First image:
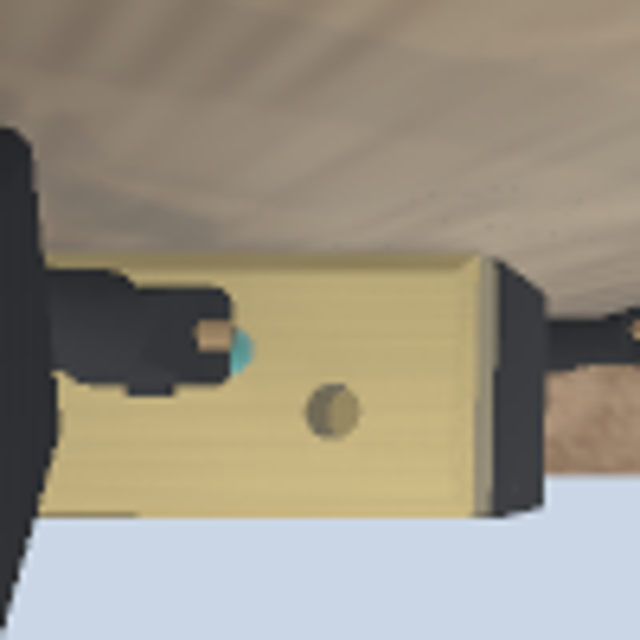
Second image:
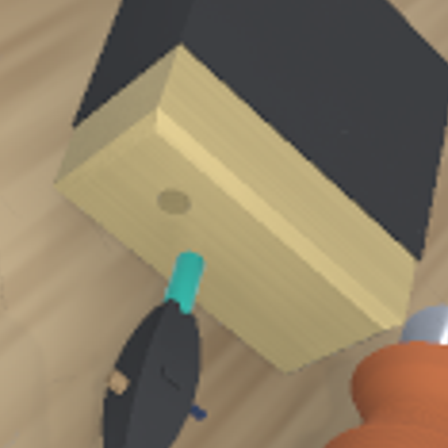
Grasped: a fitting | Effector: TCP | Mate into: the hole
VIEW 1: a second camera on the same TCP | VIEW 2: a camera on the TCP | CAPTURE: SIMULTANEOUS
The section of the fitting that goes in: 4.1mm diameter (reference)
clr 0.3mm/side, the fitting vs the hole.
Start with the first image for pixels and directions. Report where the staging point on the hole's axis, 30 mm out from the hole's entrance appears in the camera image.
(246, 402)
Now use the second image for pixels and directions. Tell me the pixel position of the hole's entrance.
(173, 202)
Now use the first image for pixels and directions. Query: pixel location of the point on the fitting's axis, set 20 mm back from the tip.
(163, 338)
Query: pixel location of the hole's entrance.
(332, 411)
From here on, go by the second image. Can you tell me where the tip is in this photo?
(191, 261)
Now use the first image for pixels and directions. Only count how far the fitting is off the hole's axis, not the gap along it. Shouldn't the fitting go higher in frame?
No
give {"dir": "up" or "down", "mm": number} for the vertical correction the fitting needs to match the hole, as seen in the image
{"dir": "down", "mm": 5}
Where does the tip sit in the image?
(229, 351)
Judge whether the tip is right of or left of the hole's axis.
Left
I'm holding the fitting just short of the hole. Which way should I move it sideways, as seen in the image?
Right.
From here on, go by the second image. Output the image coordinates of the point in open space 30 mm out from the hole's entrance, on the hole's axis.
(117, 372)
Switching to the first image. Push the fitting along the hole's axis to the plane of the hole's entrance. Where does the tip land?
(233, 352)
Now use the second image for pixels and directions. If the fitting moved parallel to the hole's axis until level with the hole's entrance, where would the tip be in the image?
(193, 254)
